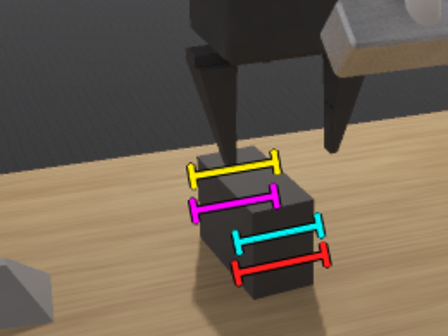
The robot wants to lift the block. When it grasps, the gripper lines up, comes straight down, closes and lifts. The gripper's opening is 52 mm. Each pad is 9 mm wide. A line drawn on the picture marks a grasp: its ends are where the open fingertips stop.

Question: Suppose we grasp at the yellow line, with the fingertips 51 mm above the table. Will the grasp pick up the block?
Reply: Yes.
